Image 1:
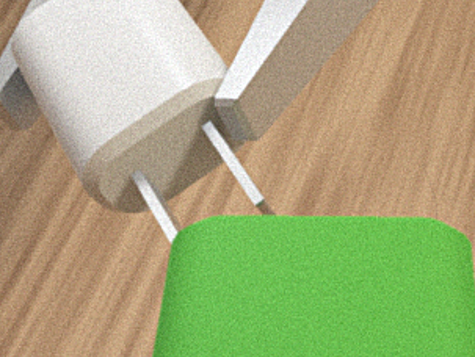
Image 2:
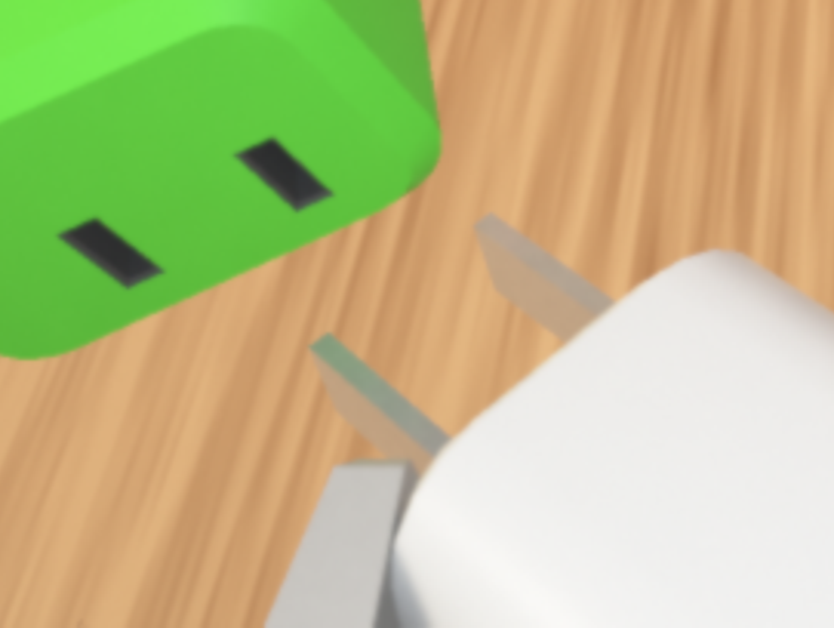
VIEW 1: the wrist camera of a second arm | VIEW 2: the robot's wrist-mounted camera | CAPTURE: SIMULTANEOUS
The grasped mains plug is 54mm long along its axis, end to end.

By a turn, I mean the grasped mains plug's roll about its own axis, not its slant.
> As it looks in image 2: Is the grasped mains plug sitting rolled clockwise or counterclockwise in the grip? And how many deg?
Counterclockwise, 9°

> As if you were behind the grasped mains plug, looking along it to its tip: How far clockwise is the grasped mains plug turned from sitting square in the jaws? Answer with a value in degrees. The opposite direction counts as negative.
-9

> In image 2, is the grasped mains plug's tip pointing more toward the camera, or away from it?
Away

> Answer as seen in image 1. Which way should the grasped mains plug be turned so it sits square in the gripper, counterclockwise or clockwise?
Counterclockwise
